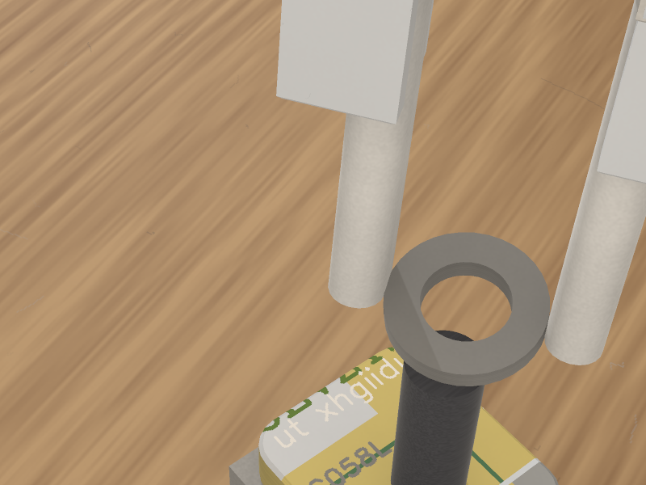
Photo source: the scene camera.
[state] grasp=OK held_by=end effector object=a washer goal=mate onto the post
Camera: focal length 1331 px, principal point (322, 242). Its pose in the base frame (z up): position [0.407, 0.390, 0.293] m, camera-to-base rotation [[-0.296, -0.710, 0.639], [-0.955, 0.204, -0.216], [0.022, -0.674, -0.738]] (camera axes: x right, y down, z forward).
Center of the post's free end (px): (445, 363)
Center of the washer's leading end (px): (465, 314)
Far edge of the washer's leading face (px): (475, 246)
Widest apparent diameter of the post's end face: 84 px
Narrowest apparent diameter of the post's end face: 66 px
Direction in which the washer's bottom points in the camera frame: [0.07, 0.55, 0.83]
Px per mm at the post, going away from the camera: 4.0
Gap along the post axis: 3.0 mm
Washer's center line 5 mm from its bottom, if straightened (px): (468, 298)
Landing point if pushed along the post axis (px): (464, 323)
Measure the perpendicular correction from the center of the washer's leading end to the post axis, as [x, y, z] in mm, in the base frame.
[-8.4, 7.3, 0.0]
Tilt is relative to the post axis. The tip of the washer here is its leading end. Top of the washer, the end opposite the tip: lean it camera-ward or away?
Away
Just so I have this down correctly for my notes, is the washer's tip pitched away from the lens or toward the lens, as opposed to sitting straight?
Away
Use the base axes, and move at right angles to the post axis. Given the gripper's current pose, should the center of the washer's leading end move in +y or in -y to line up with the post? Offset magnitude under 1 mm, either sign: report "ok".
+y
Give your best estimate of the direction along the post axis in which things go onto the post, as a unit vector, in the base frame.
[0.00, 0.00, -1.00]
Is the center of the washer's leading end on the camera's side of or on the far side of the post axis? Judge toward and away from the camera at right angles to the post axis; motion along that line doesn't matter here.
Far side
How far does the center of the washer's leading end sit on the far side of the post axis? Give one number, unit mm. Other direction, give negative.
10.9
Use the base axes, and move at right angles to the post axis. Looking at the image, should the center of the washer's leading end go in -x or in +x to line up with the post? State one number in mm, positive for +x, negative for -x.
-8.4
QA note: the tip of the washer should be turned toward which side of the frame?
Left
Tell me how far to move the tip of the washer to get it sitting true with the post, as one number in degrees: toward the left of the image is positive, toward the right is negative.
4°
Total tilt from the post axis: 10°
